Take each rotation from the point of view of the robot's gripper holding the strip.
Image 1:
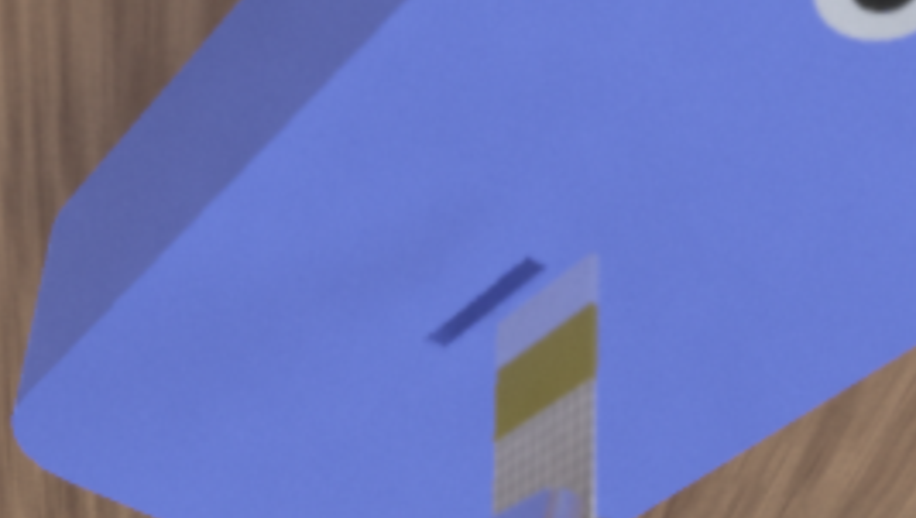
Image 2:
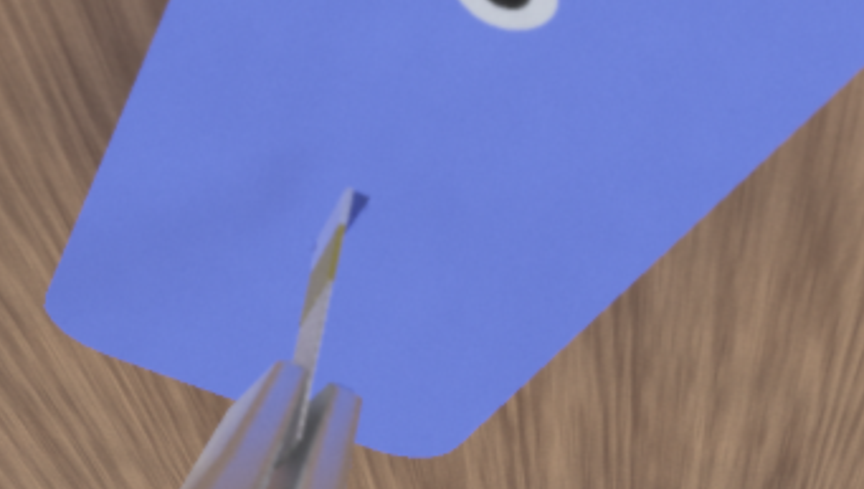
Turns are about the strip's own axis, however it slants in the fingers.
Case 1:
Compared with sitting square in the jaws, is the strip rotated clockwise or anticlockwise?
anticlockwise

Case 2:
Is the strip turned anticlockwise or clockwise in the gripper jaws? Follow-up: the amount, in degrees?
anticlockwise, 8 deg
